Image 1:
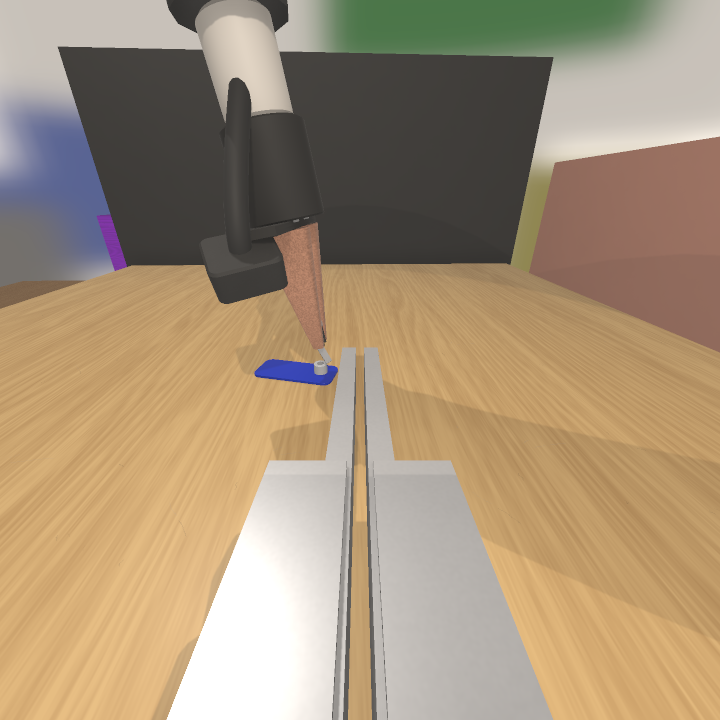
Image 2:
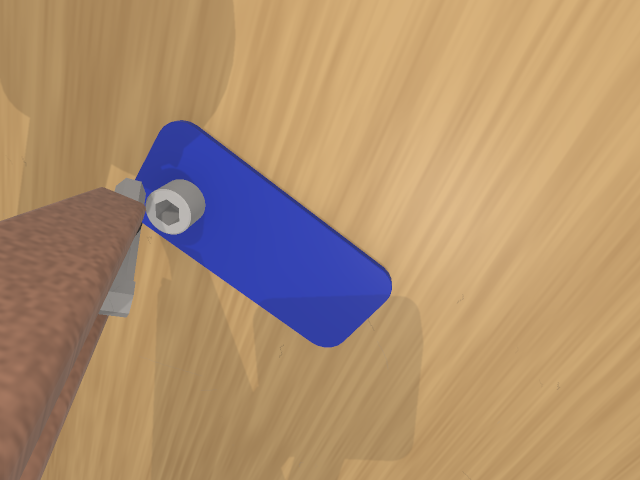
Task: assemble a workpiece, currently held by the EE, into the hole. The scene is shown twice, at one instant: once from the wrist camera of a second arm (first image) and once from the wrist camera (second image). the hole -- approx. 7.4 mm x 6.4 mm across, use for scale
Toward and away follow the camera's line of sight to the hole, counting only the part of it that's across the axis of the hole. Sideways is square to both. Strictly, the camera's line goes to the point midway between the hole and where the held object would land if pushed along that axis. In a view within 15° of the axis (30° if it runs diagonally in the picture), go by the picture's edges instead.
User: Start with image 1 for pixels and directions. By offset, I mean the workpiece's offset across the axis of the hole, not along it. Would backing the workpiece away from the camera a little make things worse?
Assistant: No

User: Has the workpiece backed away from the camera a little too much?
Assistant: No
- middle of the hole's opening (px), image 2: (167, 212)

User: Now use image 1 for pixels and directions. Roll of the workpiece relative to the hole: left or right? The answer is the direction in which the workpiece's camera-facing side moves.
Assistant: right

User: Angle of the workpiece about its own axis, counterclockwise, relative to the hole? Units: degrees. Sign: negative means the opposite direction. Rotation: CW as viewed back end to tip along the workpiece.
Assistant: 9
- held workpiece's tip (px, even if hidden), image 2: (131, 188)
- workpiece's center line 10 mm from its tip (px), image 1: (323, 352)
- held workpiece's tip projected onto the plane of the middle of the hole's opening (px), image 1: (329, 365)
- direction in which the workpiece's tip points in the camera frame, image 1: [0.46, 0.82, 0.34]
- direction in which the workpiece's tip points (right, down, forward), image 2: [-0.24, -0.62, 0.75]

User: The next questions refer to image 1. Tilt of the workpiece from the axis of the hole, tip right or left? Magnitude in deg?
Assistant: right, 27 degrees
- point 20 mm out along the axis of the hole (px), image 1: (319, 343)
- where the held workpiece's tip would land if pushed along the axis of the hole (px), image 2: (140, 184)

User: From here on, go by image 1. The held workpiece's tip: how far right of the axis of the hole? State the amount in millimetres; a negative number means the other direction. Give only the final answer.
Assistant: 7.9

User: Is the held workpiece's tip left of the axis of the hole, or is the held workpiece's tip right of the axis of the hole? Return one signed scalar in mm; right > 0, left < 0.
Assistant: 7.9
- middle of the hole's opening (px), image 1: (320, 363)

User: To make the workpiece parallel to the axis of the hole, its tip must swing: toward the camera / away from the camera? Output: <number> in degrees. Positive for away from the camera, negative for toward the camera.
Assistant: 8

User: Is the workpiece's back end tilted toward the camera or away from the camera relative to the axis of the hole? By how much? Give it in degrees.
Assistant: away, 8 degrees
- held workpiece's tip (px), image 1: (328, 361)
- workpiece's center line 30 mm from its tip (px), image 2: (115, 271)
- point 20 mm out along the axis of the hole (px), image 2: (120, 245)

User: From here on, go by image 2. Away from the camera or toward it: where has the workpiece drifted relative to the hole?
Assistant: Away from it

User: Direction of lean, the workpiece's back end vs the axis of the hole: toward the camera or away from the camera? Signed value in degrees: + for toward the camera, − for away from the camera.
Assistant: 14

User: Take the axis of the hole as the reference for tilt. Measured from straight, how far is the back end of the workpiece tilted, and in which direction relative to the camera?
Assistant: 14°, toward the camera
